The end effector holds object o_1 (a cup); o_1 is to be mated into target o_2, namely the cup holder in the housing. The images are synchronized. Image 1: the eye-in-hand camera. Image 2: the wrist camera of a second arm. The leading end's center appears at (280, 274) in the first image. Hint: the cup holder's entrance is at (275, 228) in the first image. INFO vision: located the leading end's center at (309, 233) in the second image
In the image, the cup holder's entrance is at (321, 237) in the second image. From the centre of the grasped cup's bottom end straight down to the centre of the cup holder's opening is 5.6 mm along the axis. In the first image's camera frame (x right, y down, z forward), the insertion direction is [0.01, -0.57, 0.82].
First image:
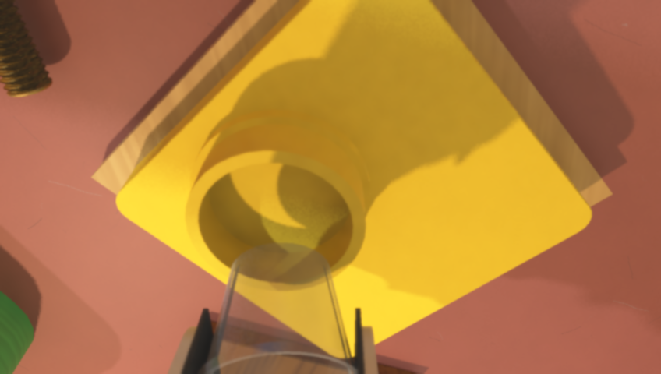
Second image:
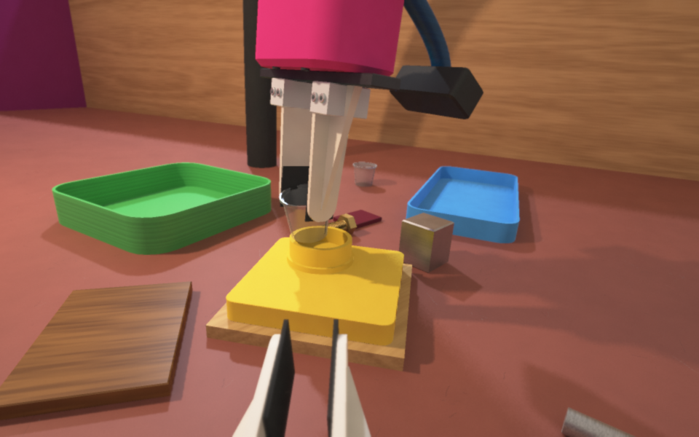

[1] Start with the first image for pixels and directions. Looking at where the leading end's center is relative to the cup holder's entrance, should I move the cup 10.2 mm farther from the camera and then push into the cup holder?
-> No. That move goes the wrong way. Tilt the cup's back end 6° left and 8° closer to the camera, pivoting on its leading end. Shift the cup 10.2 mm closer to the camera. Then guide it straight in.
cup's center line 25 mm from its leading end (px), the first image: (280, 369)
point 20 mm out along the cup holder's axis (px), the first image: (266, 287)
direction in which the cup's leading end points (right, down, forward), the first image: [-0.07, -0.69, 0.72]
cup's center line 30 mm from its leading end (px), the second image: (306, 194)
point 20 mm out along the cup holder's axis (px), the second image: (321, 211)
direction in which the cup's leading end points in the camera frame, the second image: [0.02, 0.87, 0.49]
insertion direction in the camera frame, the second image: [-0.05, 0.94, 0.34]
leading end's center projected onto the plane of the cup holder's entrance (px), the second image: (309, 240)
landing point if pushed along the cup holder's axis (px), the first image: (282, 259)
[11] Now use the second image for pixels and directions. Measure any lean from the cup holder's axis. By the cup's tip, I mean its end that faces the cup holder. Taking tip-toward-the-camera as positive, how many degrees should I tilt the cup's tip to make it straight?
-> 9 degrees
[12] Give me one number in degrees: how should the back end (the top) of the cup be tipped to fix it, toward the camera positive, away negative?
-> -9°
